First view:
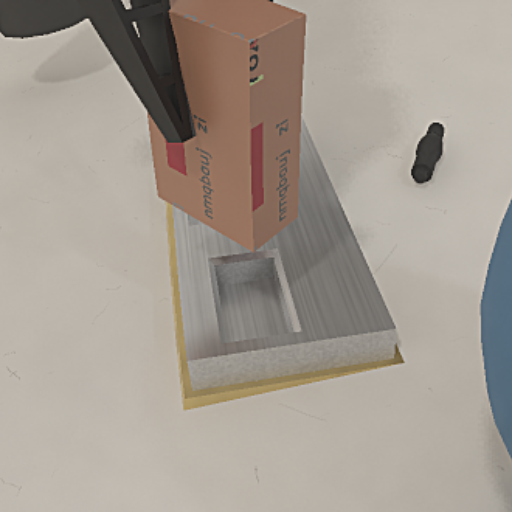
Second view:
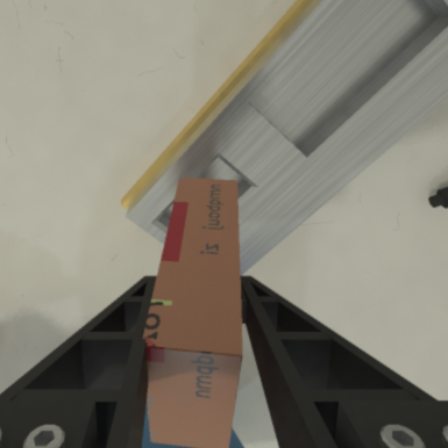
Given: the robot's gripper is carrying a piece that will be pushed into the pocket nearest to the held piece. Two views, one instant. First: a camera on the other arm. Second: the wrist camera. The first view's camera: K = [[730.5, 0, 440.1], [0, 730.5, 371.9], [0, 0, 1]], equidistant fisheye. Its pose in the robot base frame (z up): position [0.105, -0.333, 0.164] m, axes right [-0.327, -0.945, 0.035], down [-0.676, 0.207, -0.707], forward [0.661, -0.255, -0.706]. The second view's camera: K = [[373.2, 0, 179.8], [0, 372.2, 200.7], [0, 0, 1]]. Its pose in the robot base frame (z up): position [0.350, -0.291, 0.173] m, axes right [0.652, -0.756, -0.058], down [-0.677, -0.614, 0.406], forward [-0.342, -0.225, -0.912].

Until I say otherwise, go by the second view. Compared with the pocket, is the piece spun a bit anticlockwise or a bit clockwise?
anticlockwise
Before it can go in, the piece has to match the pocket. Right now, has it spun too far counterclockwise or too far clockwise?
counterclockwise
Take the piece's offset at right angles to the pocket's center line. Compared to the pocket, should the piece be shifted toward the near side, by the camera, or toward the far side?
Toward the far side, 7 mm.
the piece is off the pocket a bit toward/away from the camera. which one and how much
toward, 7 mm
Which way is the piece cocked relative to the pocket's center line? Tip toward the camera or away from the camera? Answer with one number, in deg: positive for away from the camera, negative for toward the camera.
-6
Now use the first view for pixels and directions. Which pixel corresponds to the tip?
[226, 206]
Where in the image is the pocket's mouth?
[251, 292]
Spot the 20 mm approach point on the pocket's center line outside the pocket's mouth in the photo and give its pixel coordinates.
[247, 241]
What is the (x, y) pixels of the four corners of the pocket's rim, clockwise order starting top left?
[213, 260], [273, 252], [294, 328], [226, 338]
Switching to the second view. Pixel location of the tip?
[206, 225]
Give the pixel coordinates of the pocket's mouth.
[203, 205]
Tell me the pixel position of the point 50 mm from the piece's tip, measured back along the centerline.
[196, 337]
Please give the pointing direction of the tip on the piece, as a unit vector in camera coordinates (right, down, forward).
[0.11, -0.55, 0.83]
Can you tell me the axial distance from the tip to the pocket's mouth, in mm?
31 mm
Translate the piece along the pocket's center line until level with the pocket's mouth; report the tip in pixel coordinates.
[202, 191]
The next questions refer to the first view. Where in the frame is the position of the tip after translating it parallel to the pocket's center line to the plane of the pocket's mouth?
[233, 285]
